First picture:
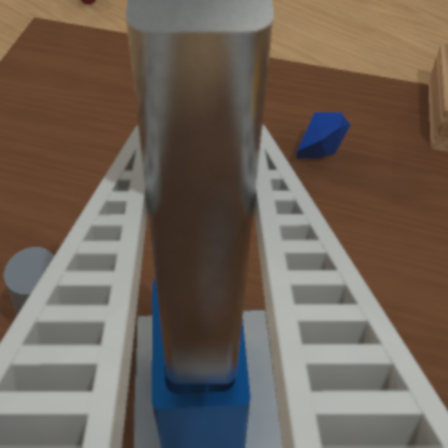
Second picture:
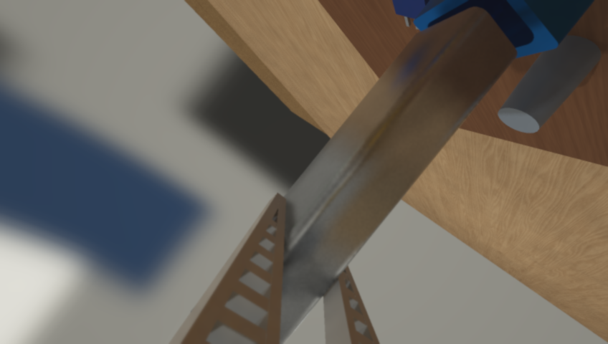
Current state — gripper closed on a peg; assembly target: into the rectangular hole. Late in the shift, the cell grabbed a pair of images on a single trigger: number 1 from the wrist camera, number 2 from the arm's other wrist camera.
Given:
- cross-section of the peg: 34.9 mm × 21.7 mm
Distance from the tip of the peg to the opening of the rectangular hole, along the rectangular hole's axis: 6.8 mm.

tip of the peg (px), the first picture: [201, 326]
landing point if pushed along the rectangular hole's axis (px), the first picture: [201, 336]
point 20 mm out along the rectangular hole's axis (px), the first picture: [196, 307]
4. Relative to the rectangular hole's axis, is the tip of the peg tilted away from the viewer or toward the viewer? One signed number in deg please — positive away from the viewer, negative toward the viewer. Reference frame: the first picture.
1
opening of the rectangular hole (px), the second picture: [473, 32]
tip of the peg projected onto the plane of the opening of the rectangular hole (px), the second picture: [471, 29]
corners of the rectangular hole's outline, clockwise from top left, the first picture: [164, 288], [227, 284], [236, 390], [164, 394]
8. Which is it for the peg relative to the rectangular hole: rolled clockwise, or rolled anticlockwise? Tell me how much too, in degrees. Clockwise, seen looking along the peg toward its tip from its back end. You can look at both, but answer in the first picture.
clockwise, 2°
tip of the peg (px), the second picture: [459, 45]
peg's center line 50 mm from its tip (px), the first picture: [200, 244]
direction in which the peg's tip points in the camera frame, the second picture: [0.63, -0.78, 0.00]
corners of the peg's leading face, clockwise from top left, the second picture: [410, 36], [480, 2], [522, 57], [444, 74]
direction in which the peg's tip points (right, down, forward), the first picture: [0.01, 0.70, 0.71]
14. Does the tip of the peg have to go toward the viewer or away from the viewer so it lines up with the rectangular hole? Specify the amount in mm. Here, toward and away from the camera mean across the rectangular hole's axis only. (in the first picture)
0.0 mm
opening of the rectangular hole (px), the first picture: [198, 336]
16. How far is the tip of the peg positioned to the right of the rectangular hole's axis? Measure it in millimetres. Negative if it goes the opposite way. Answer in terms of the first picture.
1.1
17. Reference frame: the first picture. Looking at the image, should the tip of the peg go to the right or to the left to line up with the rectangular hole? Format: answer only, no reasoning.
left
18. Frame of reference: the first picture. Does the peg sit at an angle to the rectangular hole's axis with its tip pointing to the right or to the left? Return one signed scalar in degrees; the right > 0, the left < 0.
-1
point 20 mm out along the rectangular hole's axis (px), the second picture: [437, 77]
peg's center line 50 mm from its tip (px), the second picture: [368, 157]
